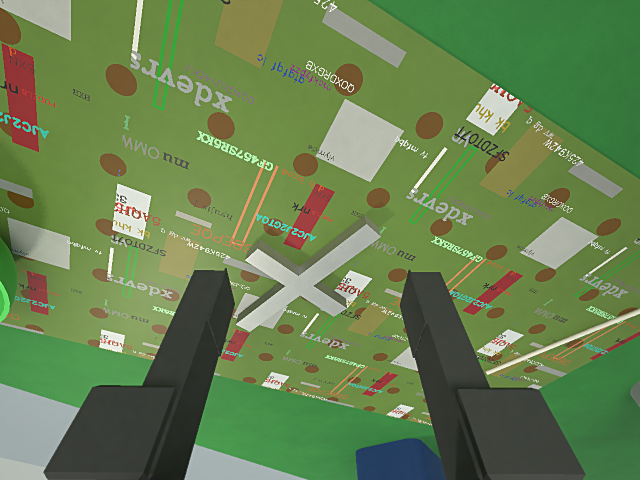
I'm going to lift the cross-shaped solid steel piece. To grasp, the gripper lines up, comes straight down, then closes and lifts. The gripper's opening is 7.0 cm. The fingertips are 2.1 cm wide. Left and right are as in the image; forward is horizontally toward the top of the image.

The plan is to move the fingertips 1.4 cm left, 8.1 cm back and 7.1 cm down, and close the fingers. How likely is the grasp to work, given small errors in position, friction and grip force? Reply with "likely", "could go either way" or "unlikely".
unlikely

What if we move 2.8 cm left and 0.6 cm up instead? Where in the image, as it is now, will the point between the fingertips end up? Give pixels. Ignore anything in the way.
(245, 299)

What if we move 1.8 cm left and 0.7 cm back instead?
(274, 299)

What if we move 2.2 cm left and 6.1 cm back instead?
(277, 367)

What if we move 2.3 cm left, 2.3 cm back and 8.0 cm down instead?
(283, 221)

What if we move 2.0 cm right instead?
(366, 287)

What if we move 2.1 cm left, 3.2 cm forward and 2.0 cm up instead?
(245, 260)

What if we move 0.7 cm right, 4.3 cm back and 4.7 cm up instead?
(336, 459)
